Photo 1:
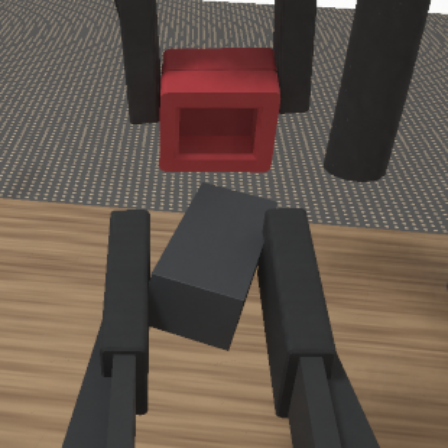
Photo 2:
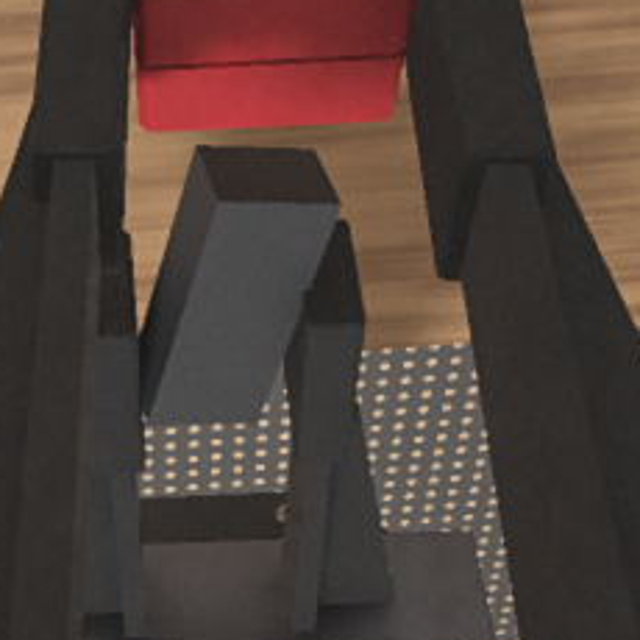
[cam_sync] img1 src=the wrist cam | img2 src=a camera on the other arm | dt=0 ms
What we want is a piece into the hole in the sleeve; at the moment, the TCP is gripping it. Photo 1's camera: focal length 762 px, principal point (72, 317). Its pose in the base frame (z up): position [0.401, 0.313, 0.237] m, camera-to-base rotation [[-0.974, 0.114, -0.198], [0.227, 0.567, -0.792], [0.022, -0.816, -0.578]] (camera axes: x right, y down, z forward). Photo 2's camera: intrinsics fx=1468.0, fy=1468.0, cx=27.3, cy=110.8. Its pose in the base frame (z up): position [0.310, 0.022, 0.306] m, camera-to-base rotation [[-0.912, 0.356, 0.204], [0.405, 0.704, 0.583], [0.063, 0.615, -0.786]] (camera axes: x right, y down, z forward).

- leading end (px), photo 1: (233, 214)
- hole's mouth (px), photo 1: (217, 134)
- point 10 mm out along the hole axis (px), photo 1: (217, 156)
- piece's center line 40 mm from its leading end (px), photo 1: (196, 298)
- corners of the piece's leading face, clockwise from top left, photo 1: (202, 181), (277, 201), (263, 246), (191, 226)
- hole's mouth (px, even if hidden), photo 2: (256, 50)
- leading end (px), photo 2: (268, 174)
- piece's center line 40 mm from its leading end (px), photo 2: (201, 370)
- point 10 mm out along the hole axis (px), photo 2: (252, 102)
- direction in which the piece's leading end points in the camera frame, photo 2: [0.16, -0.79, -0.59]
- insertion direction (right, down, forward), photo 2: [-0.07, -0.64, -0.76]
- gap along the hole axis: 29.5 mm
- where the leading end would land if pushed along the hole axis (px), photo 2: (282, 30)
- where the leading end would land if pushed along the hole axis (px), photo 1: (229, 144)

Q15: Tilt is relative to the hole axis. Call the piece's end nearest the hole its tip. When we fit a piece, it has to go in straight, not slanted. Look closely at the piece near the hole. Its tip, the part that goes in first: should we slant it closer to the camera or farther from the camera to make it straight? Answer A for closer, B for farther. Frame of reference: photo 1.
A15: A

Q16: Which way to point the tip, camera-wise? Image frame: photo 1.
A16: Toward the camera.

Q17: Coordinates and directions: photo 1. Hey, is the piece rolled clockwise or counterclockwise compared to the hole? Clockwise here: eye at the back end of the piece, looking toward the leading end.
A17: clockwise

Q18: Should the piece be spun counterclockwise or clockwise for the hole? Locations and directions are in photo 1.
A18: Counterclockwise

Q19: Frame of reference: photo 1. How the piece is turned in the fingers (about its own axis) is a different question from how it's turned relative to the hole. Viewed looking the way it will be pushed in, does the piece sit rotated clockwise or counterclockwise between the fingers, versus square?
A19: clockwise

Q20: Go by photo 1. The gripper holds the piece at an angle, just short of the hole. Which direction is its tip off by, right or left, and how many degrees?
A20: Right, 11.8 degrees

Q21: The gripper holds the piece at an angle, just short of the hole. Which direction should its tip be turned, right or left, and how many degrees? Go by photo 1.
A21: Left, 11.8 degrees

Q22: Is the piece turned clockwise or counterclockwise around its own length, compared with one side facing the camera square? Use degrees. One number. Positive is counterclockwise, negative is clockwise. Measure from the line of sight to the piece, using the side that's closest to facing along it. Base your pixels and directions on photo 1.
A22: 7.6

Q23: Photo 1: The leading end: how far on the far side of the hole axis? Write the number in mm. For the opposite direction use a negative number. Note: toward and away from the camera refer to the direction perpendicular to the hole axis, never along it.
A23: 3.6

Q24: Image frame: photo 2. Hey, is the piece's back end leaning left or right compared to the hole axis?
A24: left
